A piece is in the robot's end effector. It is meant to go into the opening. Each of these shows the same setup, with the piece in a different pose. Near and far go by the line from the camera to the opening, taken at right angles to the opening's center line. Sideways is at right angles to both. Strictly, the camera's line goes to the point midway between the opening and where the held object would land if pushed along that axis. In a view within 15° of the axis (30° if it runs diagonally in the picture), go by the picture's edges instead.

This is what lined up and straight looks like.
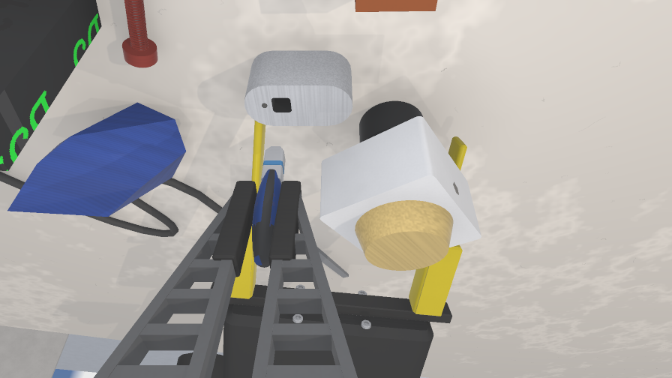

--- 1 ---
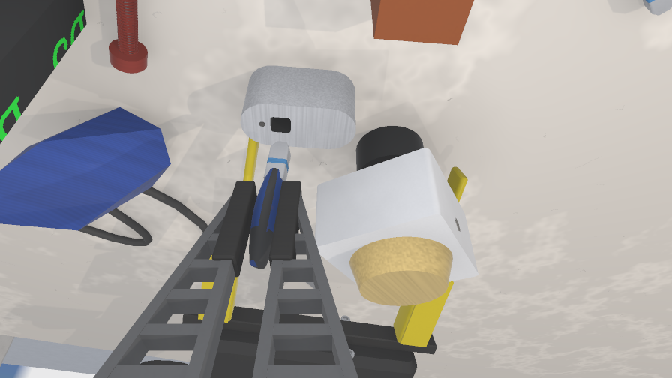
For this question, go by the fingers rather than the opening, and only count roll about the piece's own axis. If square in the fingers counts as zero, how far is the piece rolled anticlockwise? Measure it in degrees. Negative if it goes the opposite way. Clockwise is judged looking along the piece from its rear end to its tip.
0.4
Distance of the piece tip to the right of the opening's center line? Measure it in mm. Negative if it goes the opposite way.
1
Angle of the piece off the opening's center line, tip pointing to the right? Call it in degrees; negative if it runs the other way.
3.6
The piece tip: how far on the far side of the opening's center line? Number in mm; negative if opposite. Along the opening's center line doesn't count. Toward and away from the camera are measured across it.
0
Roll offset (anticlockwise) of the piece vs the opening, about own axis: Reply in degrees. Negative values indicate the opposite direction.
5.2

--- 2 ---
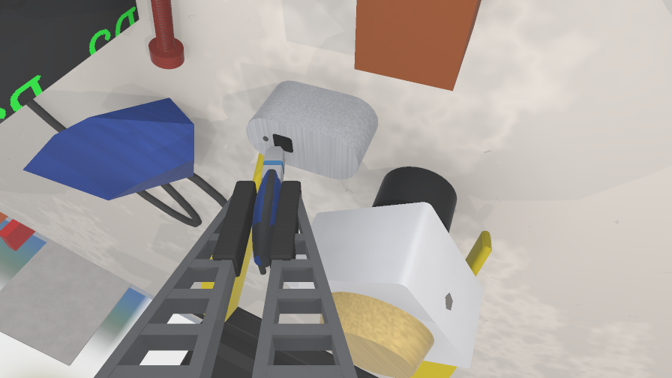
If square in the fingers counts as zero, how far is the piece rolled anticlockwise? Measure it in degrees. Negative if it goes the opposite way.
0.0
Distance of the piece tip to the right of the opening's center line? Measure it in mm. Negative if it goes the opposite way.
-1
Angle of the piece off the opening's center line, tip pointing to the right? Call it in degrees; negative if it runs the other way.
-19.3
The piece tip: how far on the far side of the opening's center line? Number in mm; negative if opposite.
4
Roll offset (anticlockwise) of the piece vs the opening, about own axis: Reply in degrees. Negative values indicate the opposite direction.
0.0

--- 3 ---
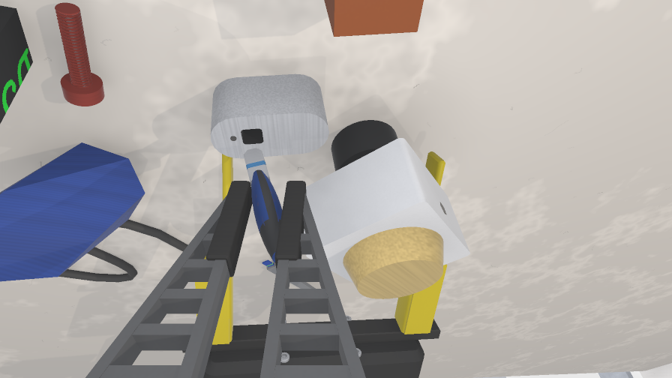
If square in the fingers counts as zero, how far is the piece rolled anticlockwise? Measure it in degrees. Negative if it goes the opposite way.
0.2
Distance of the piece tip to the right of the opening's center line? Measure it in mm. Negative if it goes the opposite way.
0
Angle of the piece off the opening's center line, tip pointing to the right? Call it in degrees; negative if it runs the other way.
-9.3
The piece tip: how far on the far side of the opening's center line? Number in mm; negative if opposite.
2
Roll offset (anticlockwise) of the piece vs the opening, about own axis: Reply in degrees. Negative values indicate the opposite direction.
2.3
